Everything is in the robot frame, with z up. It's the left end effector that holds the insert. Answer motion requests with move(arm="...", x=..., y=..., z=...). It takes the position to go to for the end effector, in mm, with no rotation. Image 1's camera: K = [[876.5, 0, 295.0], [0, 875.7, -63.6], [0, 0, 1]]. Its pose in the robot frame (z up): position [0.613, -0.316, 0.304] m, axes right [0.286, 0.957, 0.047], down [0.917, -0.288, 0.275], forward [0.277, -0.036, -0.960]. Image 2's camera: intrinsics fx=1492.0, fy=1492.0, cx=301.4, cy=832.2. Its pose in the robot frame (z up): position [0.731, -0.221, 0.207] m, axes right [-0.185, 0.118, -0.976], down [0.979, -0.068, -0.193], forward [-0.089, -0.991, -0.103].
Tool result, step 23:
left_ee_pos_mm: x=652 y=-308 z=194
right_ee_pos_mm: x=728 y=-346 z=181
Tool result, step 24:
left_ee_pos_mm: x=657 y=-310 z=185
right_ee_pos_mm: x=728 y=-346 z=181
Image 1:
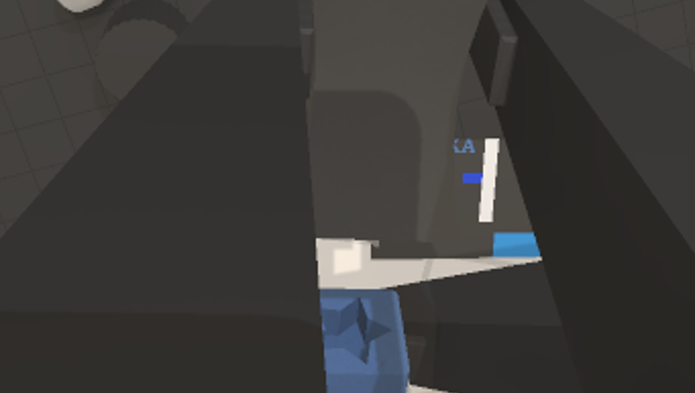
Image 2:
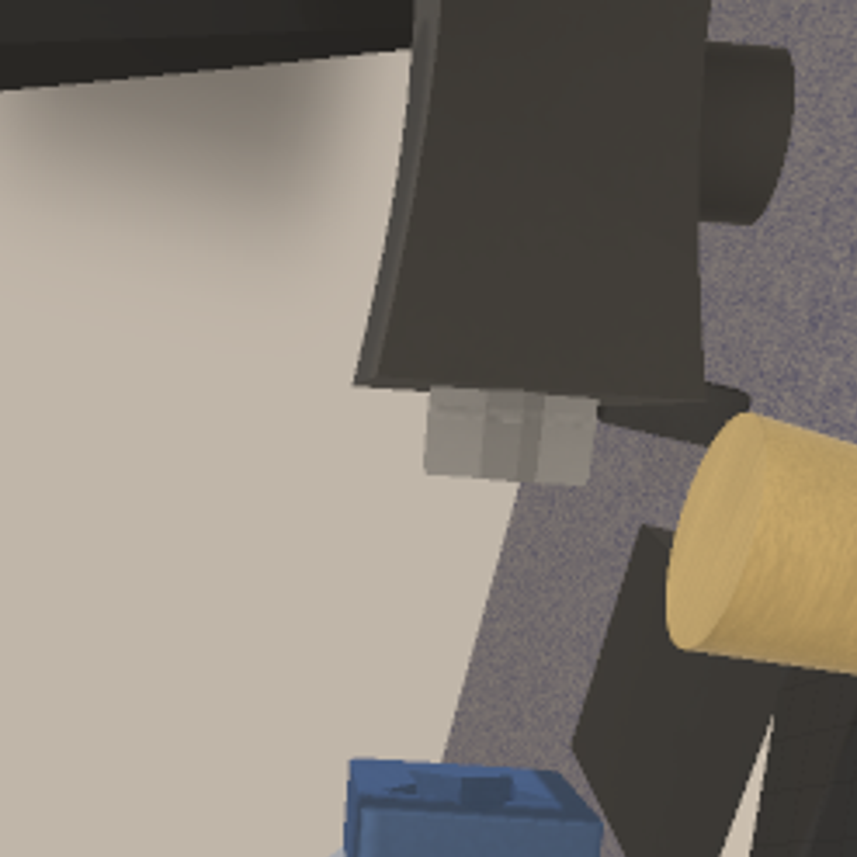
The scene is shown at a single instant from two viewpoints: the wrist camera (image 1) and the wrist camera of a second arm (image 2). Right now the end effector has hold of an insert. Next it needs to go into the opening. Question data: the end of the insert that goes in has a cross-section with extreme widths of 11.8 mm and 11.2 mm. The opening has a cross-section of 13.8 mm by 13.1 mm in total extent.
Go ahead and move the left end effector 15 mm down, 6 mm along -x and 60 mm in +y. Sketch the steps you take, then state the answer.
Now at x=657 y=-310 z=185
Move by x=-6 y=60 z=-15
x: 657 - 6 = 651
y: -310 + 60 = -250
z: 185 - 15 = 170
=> move(arm="left", x=651, y=-250, z=170)
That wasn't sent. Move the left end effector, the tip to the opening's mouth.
move(arm="left", x=678, y=-318, z=182)
